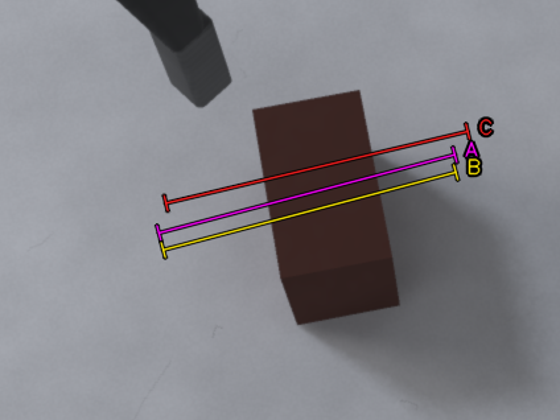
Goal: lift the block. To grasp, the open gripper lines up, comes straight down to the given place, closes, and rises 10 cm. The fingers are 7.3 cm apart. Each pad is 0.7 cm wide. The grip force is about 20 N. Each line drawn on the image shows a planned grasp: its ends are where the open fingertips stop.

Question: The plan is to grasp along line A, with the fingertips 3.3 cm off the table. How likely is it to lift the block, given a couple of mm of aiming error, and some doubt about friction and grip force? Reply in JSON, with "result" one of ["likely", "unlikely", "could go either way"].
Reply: {"result": "likely"}
